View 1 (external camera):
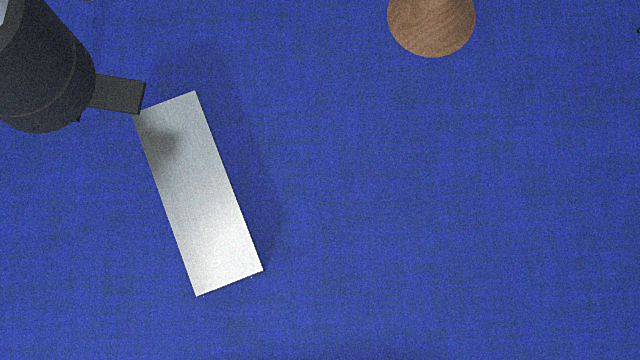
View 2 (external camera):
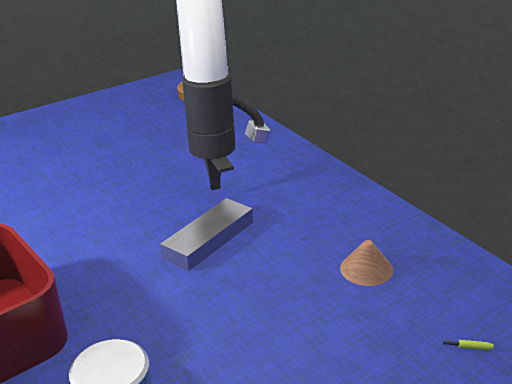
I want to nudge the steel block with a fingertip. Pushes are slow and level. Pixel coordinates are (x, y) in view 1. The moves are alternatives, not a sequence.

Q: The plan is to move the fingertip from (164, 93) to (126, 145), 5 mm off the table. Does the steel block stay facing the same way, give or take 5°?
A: No.

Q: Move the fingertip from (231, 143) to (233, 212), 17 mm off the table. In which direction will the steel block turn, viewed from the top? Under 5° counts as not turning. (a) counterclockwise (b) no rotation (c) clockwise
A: c

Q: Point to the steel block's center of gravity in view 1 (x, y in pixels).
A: (198, 193)

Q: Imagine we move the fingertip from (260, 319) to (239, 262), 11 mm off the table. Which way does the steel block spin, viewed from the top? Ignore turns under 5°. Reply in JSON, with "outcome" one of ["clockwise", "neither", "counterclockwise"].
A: {"outcome": "neither"}

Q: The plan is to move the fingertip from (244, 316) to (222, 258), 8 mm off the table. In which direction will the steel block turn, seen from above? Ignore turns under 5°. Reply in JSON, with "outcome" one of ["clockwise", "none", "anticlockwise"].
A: {"outcome": "none"}

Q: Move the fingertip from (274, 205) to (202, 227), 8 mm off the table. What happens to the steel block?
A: It slides, and turns clockwise by about 25° (seen from above).

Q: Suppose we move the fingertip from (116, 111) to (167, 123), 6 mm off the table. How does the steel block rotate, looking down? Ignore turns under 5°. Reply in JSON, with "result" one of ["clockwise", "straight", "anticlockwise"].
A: {"result": "clockwise"}

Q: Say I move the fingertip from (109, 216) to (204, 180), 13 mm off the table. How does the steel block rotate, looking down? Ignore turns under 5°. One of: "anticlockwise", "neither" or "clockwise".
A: clockwise

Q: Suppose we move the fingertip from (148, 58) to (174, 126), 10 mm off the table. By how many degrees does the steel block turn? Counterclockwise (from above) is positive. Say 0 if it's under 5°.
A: 0

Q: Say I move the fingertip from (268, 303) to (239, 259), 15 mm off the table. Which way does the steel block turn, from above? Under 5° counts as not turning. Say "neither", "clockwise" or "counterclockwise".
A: neither
